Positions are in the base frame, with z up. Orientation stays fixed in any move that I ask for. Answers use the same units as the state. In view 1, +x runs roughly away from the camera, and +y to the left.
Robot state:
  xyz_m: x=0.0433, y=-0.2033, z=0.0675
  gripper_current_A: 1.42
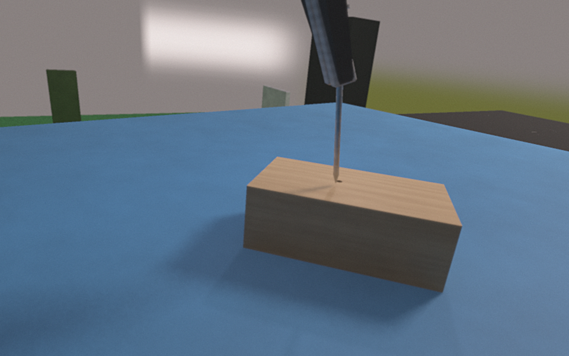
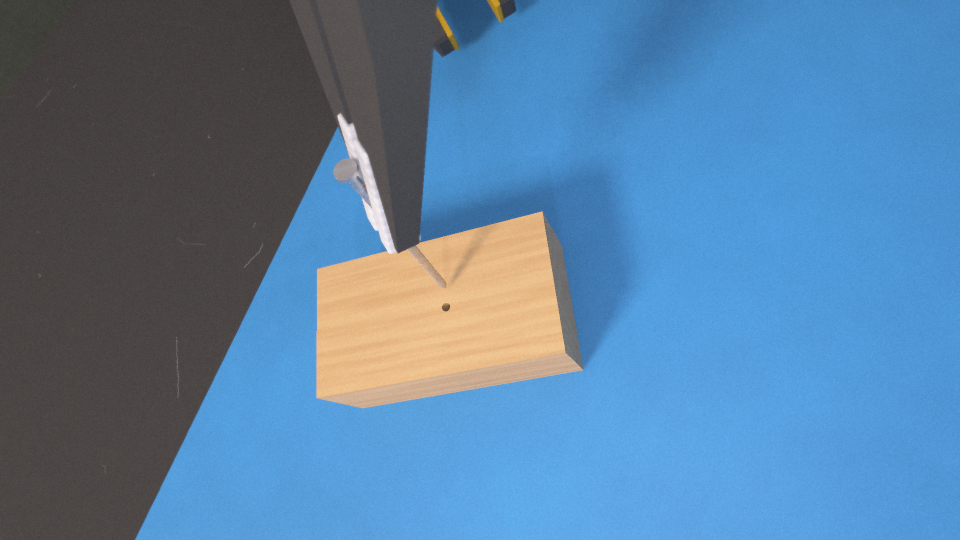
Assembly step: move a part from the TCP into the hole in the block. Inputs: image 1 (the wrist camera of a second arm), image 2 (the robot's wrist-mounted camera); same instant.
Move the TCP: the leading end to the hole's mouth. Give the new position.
x=0.0484, y=-0.2054, z=0.0664
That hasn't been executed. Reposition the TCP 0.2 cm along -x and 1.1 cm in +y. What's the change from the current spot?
x=-0.0020, y=0.0110, z=0.0000
